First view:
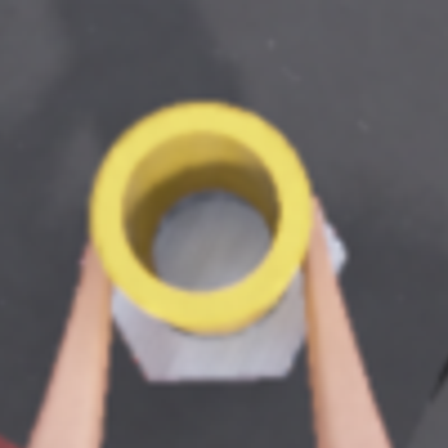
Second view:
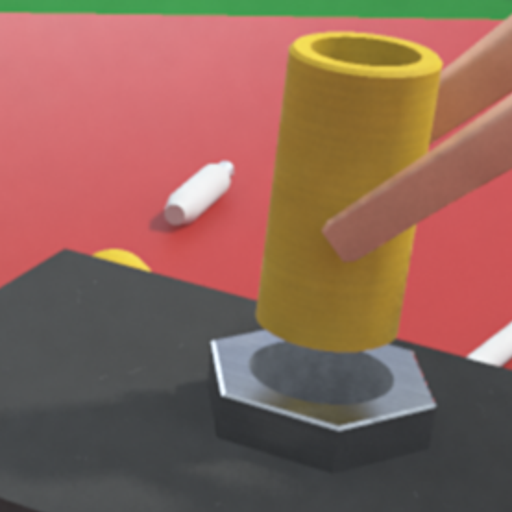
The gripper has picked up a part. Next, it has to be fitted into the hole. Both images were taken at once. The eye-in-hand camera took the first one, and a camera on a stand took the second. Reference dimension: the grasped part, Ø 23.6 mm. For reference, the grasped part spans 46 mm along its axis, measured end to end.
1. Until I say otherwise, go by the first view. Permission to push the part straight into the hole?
Yes. It's lined up and straight, so slide it straight in.
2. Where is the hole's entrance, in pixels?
(213, 256)
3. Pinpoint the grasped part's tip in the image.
(212, 249)
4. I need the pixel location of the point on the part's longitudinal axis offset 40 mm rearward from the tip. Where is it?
(202, 216)
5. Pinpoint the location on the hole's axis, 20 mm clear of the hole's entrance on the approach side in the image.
(208, 244)
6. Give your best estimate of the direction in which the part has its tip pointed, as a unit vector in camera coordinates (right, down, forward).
[0.02, 0.30, 0.95]
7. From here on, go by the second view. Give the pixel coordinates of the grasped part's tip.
(326, 321)
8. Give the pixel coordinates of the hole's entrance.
(321, 371)
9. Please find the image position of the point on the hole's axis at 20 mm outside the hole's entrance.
(337, 261)
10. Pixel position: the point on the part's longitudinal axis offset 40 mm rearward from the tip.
(360, 88)
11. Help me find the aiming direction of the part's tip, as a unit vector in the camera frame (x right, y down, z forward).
[-0.06, 0.89, 0.45]
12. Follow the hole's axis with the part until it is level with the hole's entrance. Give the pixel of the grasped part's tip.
(319, 370)
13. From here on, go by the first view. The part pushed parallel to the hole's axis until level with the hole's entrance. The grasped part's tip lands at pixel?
(214, 255)
